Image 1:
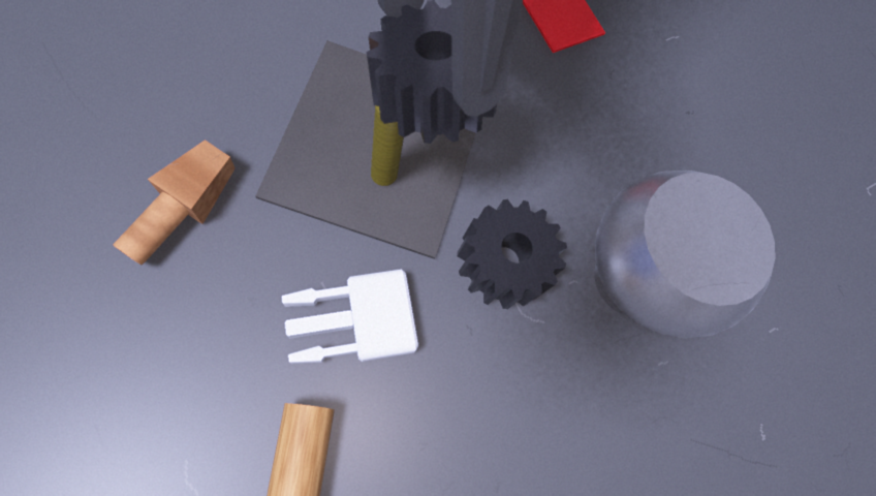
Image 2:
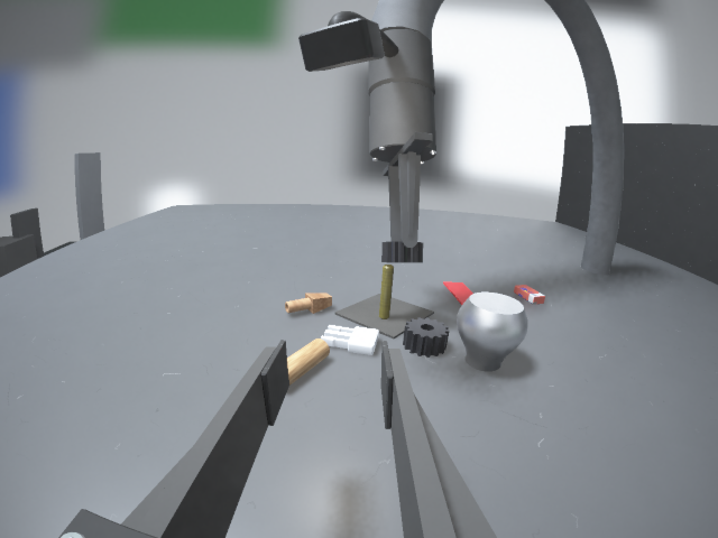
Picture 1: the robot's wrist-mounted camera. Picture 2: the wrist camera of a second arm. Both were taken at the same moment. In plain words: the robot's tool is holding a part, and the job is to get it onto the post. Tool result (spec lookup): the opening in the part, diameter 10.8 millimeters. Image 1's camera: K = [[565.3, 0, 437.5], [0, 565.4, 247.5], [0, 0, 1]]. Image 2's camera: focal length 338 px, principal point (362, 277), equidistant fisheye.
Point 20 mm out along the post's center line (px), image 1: (397, 57)
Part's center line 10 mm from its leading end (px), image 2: (402, 250)
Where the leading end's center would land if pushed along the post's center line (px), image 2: (401, 267)
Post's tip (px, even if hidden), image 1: (392, 101)

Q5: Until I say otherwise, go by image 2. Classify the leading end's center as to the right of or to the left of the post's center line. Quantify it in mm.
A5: 11.4 mm right

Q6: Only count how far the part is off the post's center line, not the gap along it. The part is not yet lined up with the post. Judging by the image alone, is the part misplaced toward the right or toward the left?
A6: Toward the right
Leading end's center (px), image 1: (436, 94)
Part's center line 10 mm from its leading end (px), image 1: (436, 66)

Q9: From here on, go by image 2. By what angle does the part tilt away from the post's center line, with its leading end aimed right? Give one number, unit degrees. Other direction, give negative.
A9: 4
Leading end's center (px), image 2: (402, 262)
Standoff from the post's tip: 4.6 mm

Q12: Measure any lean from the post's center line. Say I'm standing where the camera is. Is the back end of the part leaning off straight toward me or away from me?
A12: Away
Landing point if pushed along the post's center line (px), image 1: (433, 103)
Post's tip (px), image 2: (388, 265)

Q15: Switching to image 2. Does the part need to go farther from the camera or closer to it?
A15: Farther from the camera, by 2.7 mm.

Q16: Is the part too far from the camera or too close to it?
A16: Too close to the camera, by 2.7 mm.

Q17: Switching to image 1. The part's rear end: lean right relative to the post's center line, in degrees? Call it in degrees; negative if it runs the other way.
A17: -10

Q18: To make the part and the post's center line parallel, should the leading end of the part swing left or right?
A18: Left

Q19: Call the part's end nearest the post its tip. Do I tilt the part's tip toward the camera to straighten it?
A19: No.
